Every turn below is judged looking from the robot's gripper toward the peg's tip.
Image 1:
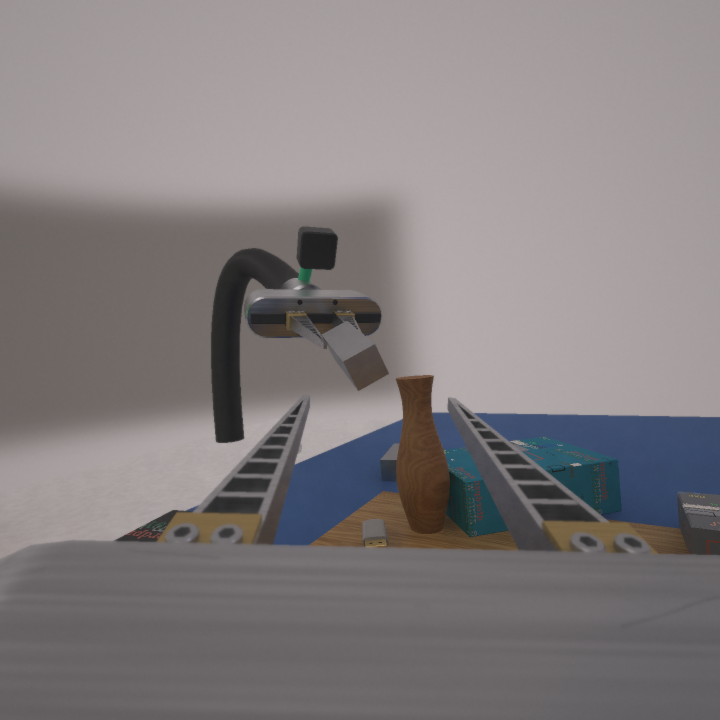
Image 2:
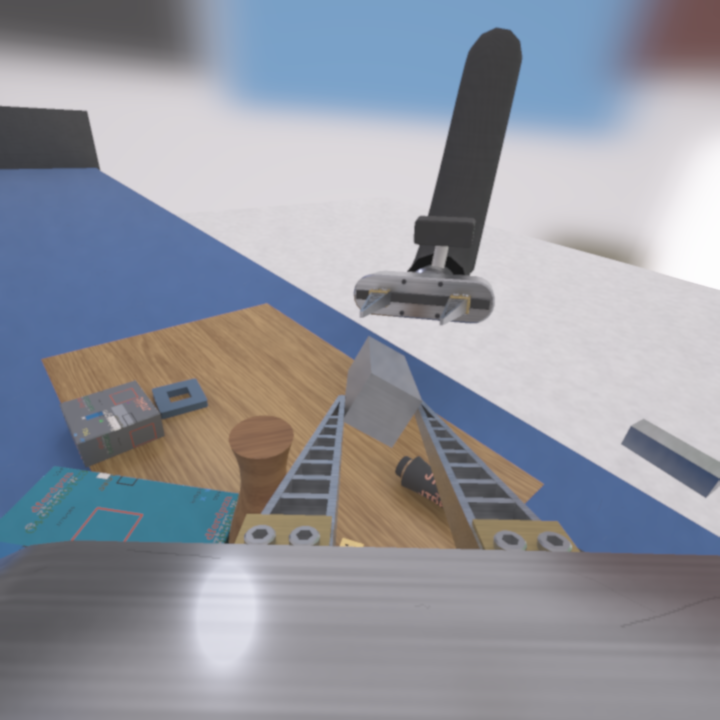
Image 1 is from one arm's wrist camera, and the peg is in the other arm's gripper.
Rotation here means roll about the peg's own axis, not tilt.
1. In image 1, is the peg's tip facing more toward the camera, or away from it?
toward
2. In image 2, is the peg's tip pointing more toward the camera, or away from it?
away
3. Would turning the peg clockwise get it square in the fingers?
no
